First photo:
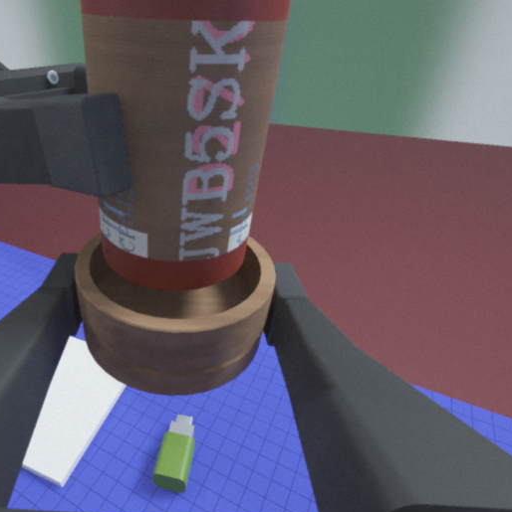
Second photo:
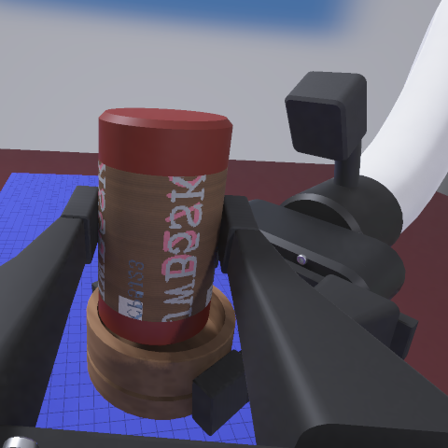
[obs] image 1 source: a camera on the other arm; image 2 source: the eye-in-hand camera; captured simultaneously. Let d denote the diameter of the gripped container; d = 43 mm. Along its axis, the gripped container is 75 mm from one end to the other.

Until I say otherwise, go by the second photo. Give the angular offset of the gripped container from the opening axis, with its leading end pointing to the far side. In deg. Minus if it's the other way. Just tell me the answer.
0
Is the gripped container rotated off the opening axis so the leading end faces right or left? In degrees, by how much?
0 deg
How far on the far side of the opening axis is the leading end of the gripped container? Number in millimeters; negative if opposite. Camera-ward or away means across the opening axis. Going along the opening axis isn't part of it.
-3
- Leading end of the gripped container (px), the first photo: (173, 251)
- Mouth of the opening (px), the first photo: (175, 260)
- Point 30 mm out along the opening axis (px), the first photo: (179, 162)
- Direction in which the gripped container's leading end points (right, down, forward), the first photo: [-0.03, 0.80, 0.60]
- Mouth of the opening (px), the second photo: (161, 305)
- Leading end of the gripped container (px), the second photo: (153, 309)
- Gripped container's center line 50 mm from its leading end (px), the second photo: (161, 188)
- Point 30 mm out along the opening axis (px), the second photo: (166, 237)
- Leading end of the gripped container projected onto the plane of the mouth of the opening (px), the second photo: (153, 310)
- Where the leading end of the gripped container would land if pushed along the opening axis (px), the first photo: (173, 251)
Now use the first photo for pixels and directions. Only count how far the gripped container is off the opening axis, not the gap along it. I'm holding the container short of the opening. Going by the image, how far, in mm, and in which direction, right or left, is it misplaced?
1 mm, left
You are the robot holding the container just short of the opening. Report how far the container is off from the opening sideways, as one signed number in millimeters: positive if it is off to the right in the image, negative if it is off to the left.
-1 mm
